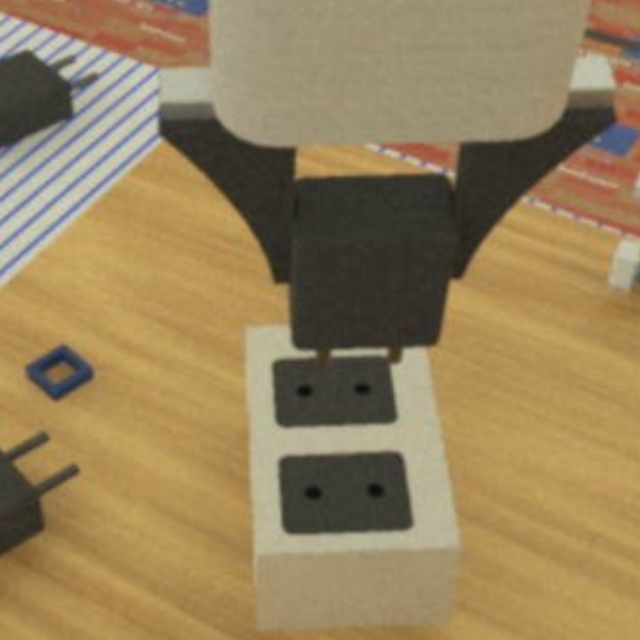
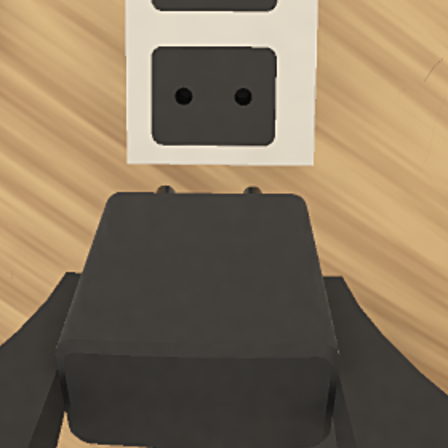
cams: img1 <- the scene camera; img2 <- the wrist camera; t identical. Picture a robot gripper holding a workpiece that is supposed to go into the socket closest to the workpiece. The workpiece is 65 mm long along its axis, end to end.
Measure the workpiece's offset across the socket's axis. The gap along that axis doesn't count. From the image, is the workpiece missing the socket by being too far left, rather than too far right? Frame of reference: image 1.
No
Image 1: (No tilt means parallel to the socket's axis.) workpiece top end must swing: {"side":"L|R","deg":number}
{"side":"L","deg":1.8}
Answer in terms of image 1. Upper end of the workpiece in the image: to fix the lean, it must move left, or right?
left
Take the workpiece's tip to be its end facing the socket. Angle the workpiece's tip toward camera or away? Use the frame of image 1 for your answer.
toward
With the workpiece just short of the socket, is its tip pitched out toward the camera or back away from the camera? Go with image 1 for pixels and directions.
Back away from the camera
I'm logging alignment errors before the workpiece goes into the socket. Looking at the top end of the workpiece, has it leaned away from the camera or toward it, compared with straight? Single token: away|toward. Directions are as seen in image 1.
toward
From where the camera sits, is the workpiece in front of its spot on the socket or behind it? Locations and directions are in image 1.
in front
